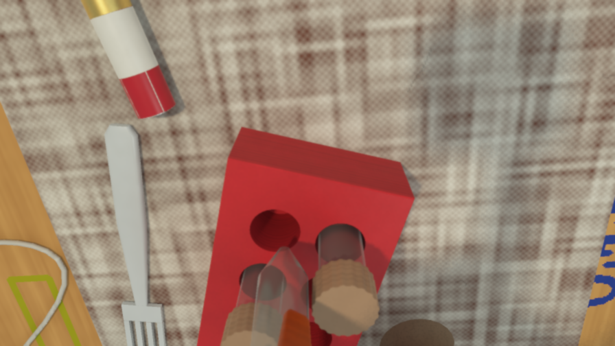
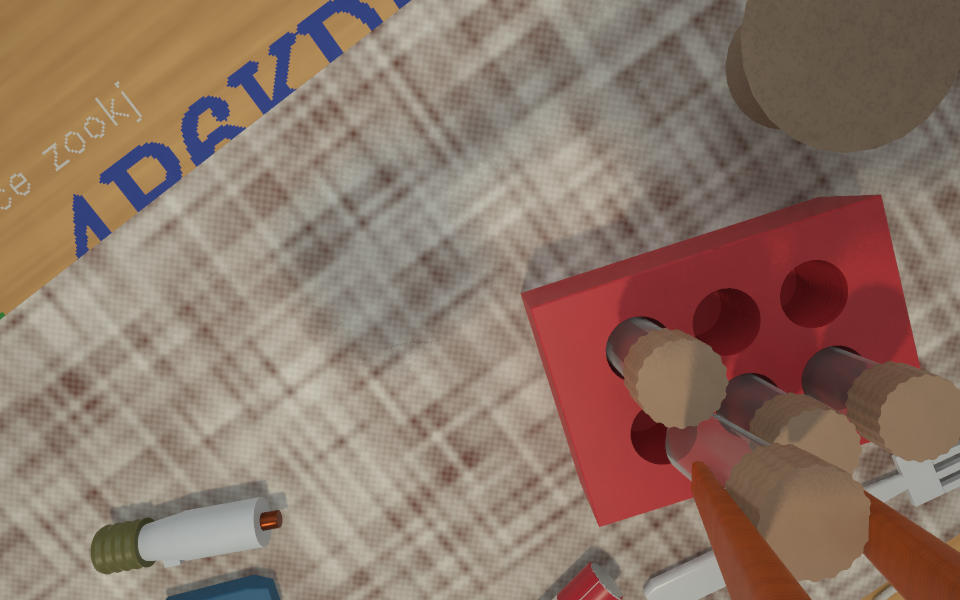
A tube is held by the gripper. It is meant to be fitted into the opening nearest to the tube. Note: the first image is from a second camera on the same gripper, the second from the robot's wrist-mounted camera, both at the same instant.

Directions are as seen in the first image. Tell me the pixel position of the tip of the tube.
(284,250)
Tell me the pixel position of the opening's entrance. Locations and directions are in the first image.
(275,231)
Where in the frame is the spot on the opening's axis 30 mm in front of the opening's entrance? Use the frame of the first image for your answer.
(266,288)
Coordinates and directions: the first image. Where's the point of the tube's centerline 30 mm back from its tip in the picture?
(281,322)
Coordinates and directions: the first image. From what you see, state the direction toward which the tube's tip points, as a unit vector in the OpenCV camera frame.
[-0.01, -0.52, 0.85]
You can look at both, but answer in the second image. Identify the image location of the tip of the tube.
(674,426)
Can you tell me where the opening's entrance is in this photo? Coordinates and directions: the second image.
(663,432)
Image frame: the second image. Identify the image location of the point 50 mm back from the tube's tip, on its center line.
(783,501)
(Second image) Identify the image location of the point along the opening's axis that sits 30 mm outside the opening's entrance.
(705,479)
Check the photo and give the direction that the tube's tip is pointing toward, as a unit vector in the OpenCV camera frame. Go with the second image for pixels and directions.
[-0.08, -0.07, 0.99]
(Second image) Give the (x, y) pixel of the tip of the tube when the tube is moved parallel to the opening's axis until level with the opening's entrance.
(664,416)
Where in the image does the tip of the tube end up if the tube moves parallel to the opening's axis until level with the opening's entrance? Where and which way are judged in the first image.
(286,236)
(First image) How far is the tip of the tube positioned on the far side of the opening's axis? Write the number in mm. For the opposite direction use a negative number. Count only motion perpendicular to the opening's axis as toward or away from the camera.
1.8
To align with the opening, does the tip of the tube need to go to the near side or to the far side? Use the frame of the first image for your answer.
Near side
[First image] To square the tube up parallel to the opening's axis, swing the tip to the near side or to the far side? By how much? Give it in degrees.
Far side, 5°
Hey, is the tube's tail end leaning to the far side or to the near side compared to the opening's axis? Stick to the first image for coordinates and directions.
Far side
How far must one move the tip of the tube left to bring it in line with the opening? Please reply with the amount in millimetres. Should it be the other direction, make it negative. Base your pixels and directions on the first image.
4.2
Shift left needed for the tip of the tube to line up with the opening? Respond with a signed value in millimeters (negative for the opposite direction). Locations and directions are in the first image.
4.2
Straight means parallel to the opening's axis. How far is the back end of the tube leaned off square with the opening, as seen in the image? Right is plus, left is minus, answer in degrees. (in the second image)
3°
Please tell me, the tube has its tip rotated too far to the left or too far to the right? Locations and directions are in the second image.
Too far to the left.
